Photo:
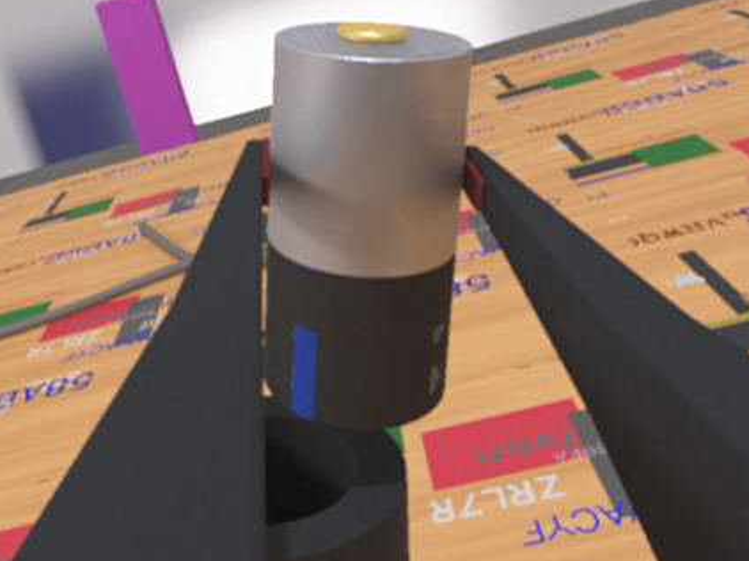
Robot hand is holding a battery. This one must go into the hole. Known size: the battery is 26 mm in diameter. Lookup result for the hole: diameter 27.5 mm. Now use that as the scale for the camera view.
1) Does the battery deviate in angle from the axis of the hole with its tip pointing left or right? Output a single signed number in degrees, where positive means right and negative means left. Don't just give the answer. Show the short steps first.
Tip at (353, 377)
50 mm back along its center line: (372, 36)
If it were straight, that would be at (341, 32)
The difference has a component of 28.0 px right
At about 7.51 px/mm, that's 28.0 / 7.51 = 3.7 mm
Its tail end leans asin(3.7 / 50) = 4° that way, so its tip points left
=> -4

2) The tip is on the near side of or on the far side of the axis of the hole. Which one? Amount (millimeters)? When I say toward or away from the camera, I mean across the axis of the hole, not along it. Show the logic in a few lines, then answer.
Tip at (353, 377), hole at (260, 465)
Gap along the axis ≈ 10.8 mm
Pushed straight in, it lands at (355, 447)
Its miss has a component of 16.2 px to the far side
Scale that way ≈ 3.85 px/mm
Offset = 16.2 / 3.85 = 4.2 mm
=> Far side, 4.2 mm

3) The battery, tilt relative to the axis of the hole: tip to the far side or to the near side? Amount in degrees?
Far side, 5°

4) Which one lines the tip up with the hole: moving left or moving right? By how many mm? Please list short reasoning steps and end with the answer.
Tip at (353, 377), hole at (260, 465)
Gap along the axis ≈ 10.8 mm
Pushed straight in, it lands at (355, 447)
Its miss has a component of 95.1 px right
Scale that way ≈ 6.95 px/mm
Offset = 95.1 / 6.95 = 13.7 mm
=> Left, 13.7 mm

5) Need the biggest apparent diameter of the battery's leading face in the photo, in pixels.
182 px

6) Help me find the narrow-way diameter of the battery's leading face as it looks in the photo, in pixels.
98 px

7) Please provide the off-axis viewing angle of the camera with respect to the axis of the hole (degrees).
59°
